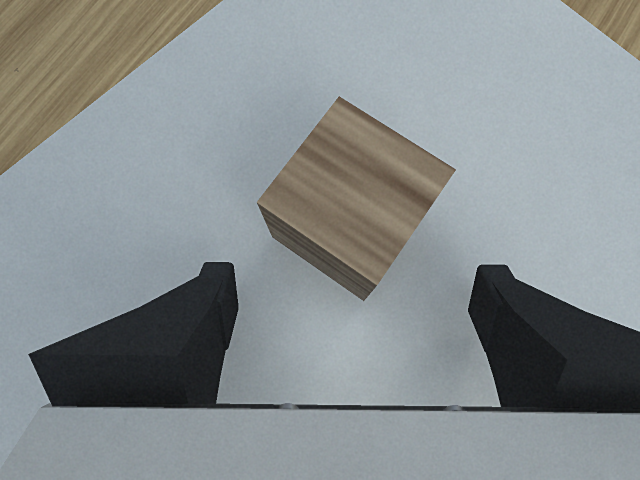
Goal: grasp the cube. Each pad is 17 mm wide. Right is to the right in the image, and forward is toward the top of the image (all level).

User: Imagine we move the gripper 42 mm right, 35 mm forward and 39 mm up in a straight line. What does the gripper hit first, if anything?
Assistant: The cube
